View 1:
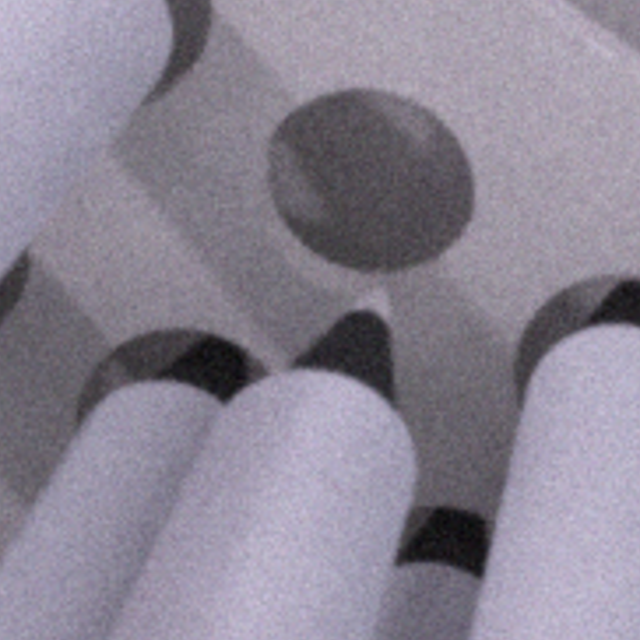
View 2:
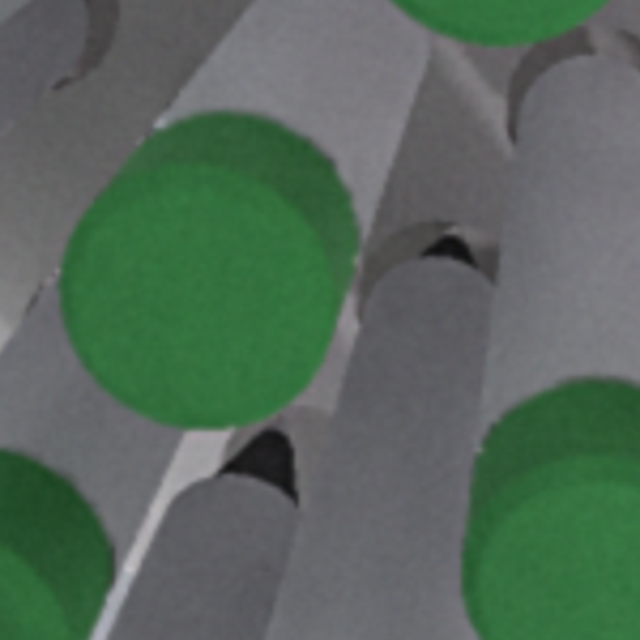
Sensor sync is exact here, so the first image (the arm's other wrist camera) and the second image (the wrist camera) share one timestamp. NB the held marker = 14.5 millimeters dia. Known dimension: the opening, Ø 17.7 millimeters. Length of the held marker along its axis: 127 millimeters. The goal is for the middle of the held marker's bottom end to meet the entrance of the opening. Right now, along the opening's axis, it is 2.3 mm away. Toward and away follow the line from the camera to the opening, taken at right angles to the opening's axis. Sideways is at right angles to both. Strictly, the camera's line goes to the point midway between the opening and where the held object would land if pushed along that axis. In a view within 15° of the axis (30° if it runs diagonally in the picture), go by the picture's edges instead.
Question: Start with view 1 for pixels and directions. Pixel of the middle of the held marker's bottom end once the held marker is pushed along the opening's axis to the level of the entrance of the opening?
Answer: [381, 287]

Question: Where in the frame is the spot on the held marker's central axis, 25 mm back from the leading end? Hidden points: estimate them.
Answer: [325, 430]

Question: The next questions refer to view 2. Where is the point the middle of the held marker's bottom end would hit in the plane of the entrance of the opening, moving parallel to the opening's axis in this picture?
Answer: [285, 411]

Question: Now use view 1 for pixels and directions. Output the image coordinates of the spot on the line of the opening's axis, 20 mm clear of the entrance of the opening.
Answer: [323, 283]

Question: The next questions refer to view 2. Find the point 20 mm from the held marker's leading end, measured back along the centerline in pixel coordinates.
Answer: [253, 497]

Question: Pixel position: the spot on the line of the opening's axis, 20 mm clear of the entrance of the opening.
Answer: [272, 564]

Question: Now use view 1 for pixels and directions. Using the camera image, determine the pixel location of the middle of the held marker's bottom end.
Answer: [377, 297]

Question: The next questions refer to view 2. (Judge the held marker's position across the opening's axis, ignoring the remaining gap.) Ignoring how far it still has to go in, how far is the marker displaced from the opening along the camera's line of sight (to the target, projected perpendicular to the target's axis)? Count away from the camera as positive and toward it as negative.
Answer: -7 mm

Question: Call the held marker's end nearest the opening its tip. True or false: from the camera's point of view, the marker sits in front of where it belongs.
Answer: True

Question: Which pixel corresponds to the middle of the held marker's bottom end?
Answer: [282, 419]

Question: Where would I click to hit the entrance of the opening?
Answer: [299, 480]

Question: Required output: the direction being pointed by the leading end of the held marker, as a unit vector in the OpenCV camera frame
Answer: [0.00, -0.24, 0.97]

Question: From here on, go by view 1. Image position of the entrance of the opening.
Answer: [365, 193]

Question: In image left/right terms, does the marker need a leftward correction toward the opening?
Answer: Yes

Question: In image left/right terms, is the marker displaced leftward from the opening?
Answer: No

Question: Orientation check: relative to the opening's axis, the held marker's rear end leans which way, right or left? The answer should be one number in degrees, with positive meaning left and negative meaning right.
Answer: 0

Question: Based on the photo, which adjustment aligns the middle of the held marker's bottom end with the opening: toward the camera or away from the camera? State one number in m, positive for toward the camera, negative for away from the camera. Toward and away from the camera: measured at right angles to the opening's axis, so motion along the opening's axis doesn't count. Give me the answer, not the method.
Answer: +0.007

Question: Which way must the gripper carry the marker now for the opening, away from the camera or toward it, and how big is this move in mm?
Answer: Toward the camera, 7 mm.
